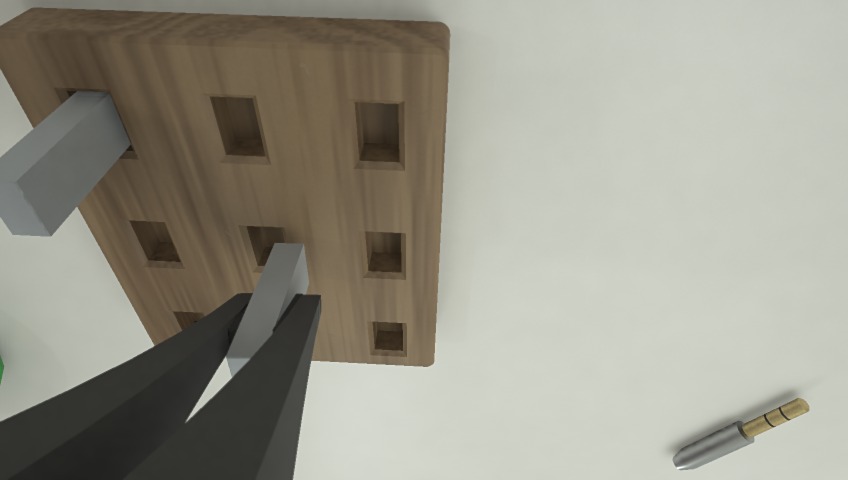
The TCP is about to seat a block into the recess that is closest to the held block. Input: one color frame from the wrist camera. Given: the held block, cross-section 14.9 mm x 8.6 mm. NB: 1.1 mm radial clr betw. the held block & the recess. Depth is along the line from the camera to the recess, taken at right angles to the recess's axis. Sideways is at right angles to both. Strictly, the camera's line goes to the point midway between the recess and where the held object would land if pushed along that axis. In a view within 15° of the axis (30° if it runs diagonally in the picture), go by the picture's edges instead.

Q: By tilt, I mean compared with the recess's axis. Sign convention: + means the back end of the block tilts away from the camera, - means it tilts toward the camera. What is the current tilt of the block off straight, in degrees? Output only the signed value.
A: -8
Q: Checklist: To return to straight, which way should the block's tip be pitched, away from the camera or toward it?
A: The tip should be pitched 8° toward the camera.
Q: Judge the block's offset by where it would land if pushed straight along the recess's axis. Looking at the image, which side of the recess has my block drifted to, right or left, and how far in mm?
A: Right, 8.2 mm
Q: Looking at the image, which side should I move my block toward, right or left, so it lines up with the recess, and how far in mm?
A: Left, 8.2 mm
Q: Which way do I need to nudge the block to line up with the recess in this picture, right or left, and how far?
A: Left, 8.2 mm
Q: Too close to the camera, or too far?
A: Too close.
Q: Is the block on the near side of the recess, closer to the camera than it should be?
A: Yes
